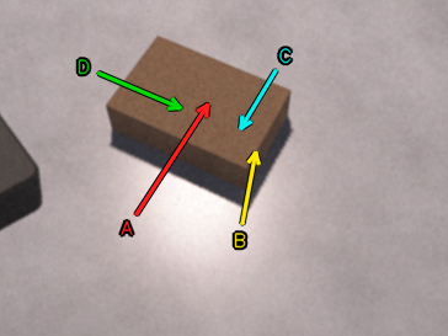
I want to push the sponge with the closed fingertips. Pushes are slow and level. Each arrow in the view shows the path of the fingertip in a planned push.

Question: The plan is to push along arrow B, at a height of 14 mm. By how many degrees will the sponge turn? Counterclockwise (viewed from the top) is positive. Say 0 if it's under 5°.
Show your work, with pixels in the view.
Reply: The push goes from (242, 223) to (255, 152).
In the view, it goes mostly up.
The center of mass is at (199, 109).
The push's line passes right of the center of mass.
Pushing up, right of the center of mass, turns it counterclockwise.
Answer: 18
